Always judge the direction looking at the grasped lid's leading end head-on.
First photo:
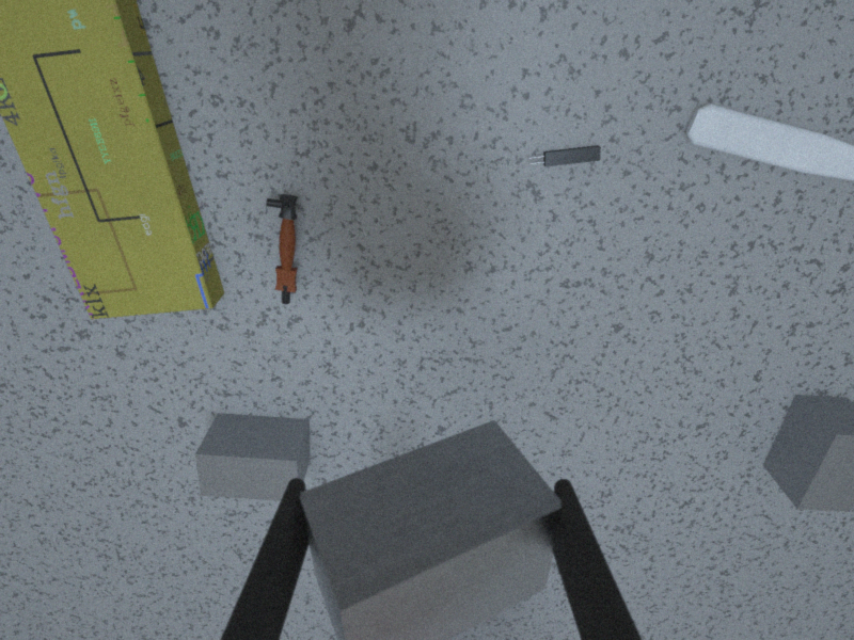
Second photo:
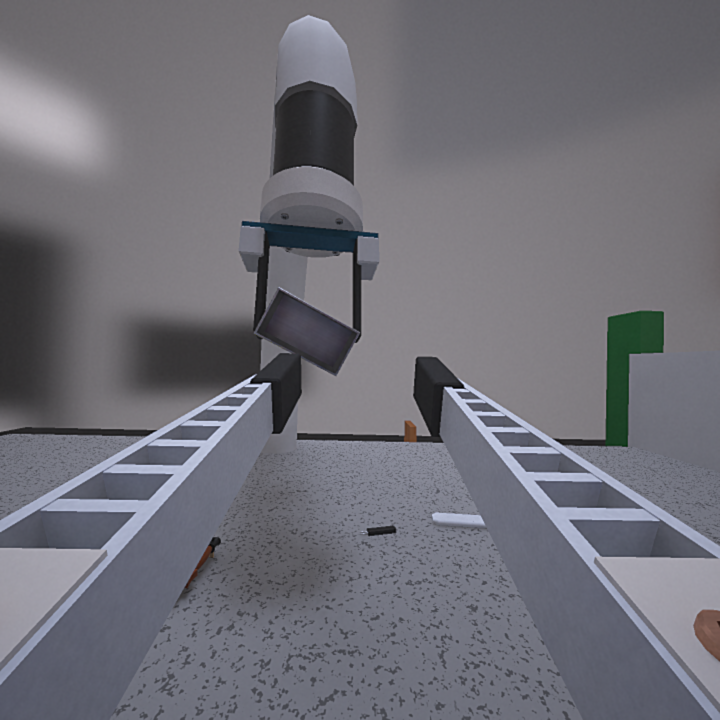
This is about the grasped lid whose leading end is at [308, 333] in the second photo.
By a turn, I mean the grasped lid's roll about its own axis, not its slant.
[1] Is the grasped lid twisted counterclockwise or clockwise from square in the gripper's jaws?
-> Clockwise
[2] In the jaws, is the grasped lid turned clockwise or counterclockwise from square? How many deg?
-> Clockwise, 26.4 degrees
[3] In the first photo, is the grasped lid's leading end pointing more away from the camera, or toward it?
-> Away
